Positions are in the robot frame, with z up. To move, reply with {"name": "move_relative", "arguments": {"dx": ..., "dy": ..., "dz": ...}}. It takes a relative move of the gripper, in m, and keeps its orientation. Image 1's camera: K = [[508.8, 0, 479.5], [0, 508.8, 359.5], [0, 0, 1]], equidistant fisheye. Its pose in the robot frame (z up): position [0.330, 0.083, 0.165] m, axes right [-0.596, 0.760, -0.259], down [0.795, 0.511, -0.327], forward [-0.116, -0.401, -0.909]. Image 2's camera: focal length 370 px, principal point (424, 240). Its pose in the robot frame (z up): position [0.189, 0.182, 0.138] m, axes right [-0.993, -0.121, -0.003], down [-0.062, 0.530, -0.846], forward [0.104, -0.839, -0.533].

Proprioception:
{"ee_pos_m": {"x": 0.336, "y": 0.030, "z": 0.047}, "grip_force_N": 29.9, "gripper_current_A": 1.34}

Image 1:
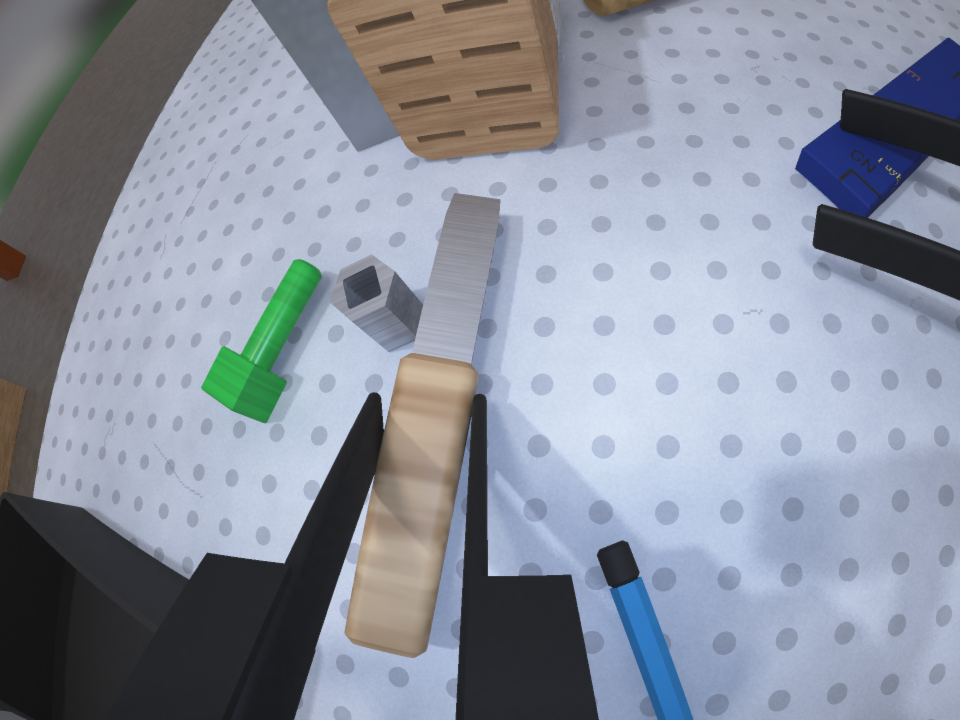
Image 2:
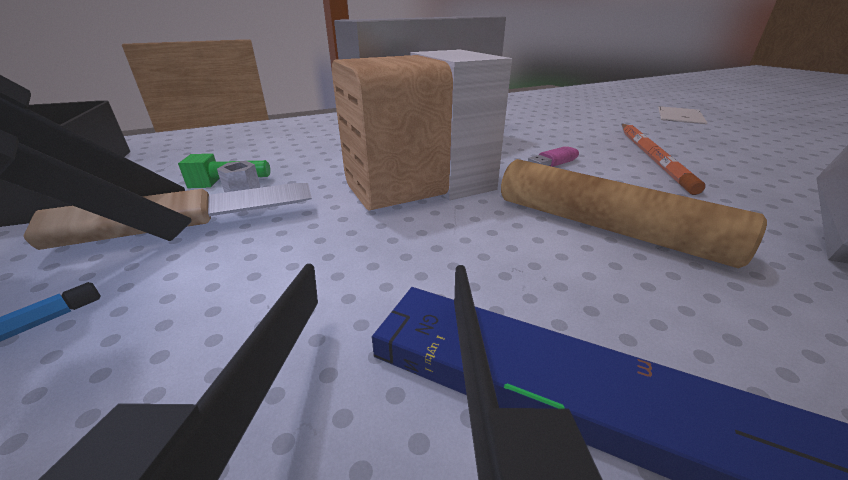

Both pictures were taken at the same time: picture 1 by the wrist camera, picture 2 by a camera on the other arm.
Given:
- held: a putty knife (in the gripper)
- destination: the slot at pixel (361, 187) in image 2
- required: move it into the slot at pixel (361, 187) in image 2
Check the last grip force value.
29.9 N
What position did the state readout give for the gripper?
{"x": 0.336, "y": 0.030, "z": 0.047}
